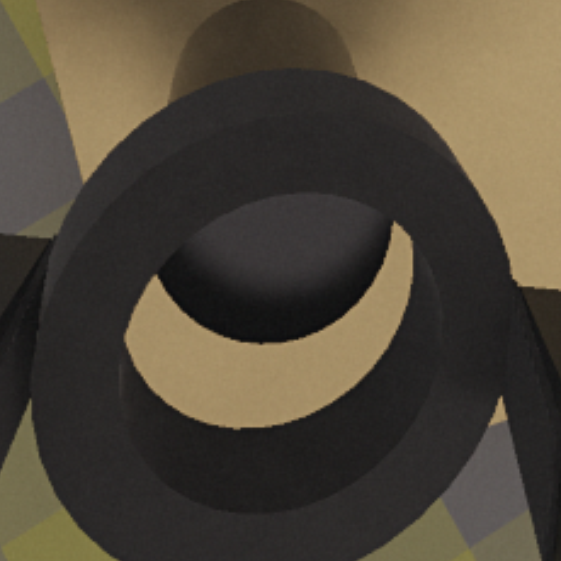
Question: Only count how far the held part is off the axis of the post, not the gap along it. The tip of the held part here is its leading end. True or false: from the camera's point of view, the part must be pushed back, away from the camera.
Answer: False

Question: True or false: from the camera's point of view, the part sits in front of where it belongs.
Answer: False

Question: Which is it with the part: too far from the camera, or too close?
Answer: Too far from the camera, 1.9 mm.

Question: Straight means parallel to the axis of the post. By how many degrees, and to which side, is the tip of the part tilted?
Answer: 7° to the left

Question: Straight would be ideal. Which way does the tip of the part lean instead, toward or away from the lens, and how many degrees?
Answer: Toward the lens, 5°

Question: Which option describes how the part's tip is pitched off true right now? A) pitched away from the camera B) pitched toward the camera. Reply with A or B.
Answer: B
